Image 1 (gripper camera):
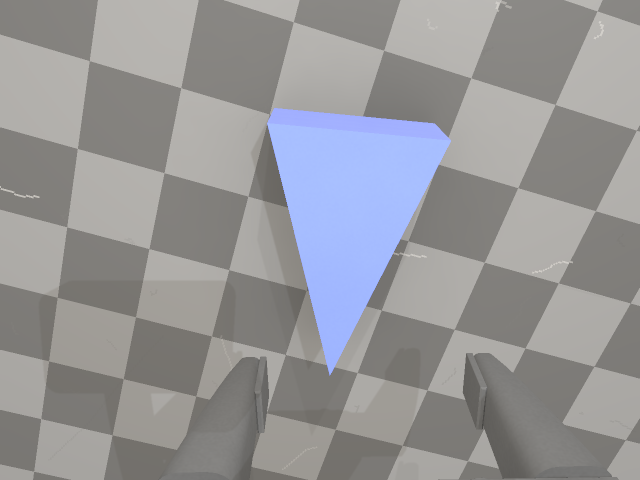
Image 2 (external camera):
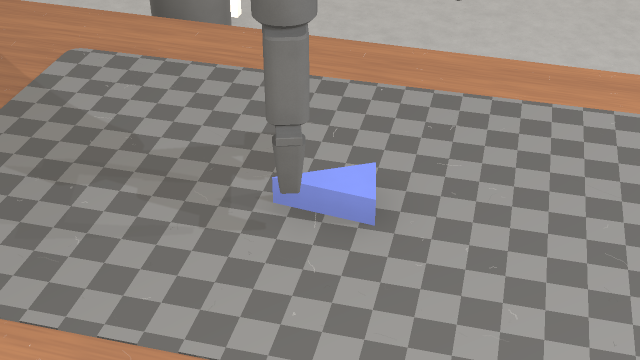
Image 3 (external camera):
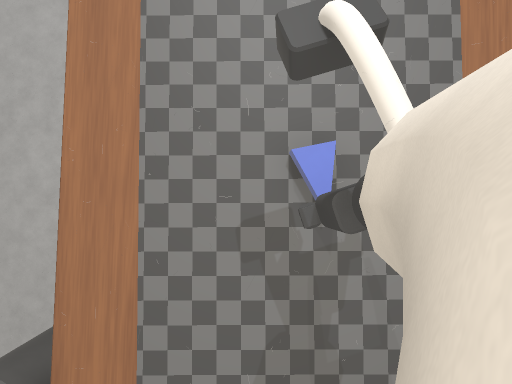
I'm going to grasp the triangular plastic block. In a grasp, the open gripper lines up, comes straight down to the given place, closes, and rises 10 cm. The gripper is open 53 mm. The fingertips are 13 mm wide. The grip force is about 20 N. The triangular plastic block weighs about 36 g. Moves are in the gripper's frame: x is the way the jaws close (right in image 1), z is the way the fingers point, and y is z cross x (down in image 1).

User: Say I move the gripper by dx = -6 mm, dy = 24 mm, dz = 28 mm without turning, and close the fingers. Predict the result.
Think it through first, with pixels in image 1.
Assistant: Open fingertips: [261, 384] and [421, 381]
Their height above the table: 11 mm
Way in: clear.
Between the pads: nothing. They close 5 mm to the side of it.
Answer: The fingers miss it, and close on air.

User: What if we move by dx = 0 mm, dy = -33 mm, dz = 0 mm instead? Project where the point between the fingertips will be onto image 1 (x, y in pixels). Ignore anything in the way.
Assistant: [366, 262]

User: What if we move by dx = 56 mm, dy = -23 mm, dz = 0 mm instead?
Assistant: [586, 296]

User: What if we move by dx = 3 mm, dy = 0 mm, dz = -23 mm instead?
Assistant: [385, 433]

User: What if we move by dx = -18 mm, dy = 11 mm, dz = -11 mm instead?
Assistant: [298, 435]

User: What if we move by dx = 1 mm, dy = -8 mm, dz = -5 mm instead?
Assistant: [370, 360]
